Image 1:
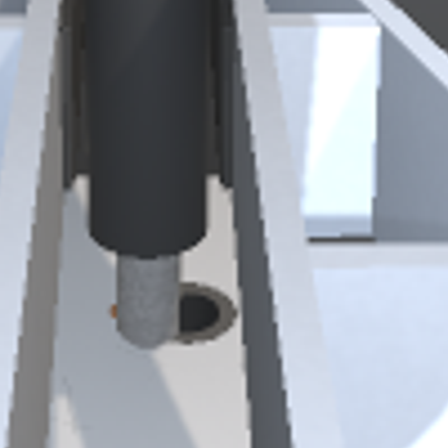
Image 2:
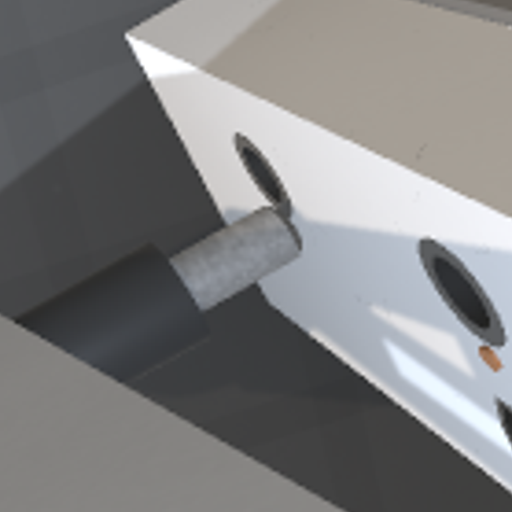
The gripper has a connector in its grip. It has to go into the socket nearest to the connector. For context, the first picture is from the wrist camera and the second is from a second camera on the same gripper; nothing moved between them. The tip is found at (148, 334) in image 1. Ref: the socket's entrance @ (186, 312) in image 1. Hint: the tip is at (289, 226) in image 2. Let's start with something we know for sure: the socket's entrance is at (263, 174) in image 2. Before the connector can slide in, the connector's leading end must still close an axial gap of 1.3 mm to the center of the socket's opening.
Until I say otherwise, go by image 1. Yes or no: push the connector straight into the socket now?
No. Shift the connector 3 mm to the right and 5 mm further from the camera. Then guide it straight in.
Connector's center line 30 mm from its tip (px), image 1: (146, 21)
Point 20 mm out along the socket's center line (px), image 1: (186, 114)
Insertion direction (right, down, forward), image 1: [0.00, 0.95, 0.32]
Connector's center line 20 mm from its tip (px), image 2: (89, 339)
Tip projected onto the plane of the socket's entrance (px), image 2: (302, 219)
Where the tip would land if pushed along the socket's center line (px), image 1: (148, 346)
